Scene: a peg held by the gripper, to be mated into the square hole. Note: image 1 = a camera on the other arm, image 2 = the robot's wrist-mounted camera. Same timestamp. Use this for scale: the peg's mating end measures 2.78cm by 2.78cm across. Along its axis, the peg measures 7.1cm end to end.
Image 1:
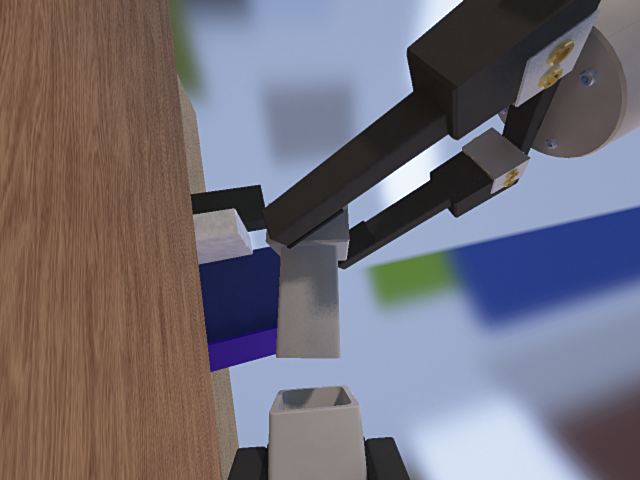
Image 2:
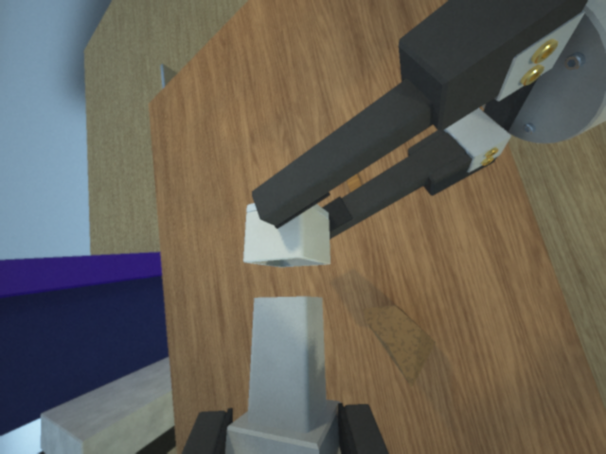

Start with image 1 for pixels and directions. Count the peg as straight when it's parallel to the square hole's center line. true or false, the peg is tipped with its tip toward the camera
false
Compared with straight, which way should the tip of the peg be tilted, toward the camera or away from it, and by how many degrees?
Toward the camera, 2°
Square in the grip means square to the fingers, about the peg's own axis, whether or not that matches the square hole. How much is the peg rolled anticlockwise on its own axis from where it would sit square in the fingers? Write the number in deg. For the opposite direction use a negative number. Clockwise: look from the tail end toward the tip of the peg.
25
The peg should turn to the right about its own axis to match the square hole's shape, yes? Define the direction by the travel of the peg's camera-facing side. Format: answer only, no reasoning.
yes
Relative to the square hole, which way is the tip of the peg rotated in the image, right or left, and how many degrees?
Left, 3 degrees
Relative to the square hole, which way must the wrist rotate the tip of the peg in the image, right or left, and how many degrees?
Right, 3 degrees
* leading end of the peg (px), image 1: (311, 353)
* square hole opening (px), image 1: (314, 396)
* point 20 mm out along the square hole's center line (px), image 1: (311, 347)
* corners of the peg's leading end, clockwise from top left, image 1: (274, 358), (288, 349), (340, 349), (340, 358)
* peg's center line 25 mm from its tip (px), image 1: (311, 298)
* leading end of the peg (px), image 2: (290, 297)
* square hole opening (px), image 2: (289, 263)
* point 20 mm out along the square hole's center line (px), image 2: (288, 302)
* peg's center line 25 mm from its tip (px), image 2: (289, 351)
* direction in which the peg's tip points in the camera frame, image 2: [-0.01, -0.95, 0.32]
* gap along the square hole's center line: 17.7 mm
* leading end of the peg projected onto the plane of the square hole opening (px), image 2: (290, 263)
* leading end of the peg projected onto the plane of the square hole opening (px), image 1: (312, 397)
